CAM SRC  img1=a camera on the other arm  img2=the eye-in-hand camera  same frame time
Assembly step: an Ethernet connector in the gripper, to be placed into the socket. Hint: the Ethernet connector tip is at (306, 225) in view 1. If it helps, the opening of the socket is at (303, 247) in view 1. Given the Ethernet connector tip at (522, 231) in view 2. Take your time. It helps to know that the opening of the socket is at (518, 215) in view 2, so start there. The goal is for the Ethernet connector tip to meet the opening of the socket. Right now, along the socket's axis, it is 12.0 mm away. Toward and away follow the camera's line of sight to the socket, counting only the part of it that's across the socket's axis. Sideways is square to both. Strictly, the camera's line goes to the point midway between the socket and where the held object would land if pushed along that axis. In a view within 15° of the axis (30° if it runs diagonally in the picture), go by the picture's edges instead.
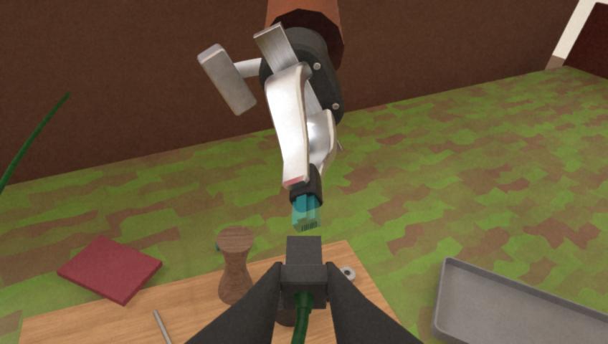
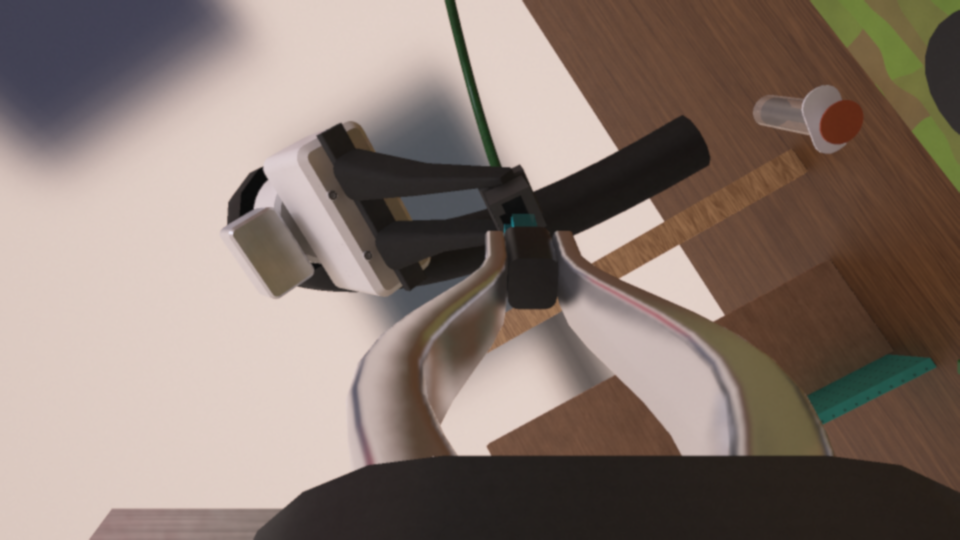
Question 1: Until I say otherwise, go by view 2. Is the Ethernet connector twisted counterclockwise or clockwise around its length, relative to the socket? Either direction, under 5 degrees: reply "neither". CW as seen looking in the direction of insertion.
clockwise
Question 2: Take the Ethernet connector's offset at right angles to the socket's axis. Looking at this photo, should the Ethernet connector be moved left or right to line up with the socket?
It should be moved right.
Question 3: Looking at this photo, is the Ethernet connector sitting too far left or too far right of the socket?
It's sitting too far left.
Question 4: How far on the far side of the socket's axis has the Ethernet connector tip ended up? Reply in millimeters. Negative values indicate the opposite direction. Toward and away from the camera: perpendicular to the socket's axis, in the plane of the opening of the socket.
1.0
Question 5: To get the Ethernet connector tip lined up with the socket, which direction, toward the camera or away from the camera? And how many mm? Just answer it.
1.0 mm toward
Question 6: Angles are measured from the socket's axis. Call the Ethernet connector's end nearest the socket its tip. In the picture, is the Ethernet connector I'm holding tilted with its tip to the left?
No
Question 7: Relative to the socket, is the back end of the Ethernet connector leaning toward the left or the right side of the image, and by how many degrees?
Toward the left side, 5.2 degrees
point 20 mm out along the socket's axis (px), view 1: (303, 215)
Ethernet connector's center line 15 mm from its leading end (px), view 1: (306, 202)
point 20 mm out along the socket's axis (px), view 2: (528, 235)
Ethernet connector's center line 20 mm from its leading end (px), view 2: (527, 257)
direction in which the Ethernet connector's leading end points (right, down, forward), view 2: [0.00, -0.40, 0.92]
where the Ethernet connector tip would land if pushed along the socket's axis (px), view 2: (516, 220)
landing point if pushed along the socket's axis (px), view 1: (306, 245)
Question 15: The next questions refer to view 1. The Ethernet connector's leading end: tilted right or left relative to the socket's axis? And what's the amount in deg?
0.2 degrees right
